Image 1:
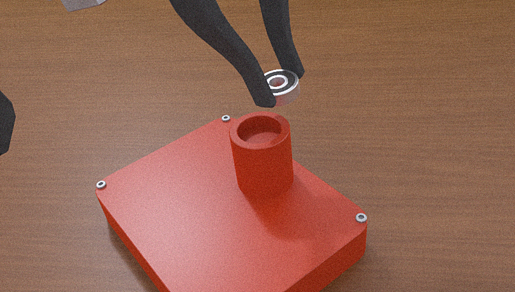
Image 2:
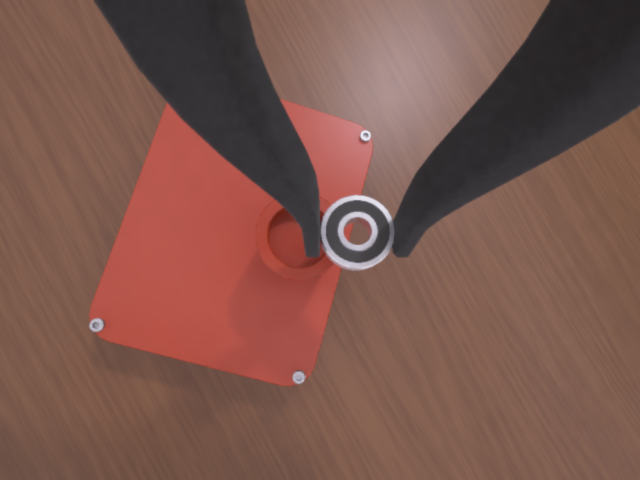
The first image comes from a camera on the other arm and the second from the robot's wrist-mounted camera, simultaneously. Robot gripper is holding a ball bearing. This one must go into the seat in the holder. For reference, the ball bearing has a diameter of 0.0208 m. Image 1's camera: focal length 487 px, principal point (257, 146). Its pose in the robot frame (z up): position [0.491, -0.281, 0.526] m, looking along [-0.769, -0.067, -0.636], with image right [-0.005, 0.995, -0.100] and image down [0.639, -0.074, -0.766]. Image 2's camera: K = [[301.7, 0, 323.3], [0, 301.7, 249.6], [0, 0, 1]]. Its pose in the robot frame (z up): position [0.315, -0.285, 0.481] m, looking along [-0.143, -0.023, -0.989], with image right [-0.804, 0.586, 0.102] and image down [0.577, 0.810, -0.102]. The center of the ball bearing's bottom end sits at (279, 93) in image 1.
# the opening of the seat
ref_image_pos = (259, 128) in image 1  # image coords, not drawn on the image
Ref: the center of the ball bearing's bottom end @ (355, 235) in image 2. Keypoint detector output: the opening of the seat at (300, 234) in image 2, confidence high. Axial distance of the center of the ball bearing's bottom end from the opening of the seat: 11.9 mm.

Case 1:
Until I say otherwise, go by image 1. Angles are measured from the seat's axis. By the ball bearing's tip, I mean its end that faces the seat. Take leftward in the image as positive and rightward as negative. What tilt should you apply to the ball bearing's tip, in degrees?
5°
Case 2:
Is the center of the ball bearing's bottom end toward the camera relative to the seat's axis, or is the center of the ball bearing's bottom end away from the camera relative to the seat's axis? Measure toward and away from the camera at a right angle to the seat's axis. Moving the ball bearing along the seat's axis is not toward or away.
Away
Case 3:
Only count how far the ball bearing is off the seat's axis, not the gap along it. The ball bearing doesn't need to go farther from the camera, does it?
No, it doesn't.
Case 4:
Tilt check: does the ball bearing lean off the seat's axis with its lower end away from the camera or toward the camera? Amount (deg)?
Away, 3 deg
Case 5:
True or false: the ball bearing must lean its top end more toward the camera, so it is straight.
False
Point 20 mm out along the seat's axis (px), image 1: (255, 94)
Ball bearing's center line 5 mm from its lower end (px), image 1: (277, 84)
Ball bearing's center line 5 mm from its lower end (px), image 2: (357, 232)
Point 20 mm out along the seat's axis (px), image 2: (302, 223)
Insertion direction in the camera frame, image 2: [-0.10, 0.10, 0.99]
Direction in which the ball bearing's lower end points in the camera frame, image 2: [0.00, 0.14, 0.99]
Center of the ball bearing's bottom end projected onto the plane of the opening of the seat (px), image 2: (347, 240)
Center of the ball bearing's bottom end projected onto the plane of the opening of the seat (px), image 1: (280, 112)
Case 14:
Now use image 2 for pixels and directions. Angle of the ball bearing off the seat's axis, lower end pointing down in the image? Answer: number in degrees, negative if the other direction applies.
+2
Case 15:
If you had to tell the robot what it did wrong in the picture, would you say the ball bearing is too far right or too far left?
I'd say it's too far right.
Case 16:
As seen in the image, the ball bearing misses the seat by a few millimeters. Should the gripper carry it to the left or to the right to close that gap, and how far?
To the left, 16 mm
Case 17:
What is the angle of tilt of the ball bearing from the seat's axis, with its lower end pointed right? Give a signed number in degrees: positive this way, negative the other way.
+6
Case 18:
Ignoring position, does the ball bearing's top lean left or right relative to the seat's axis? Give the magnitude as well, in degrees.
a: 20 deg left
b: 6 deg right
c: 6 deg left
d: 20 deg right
c
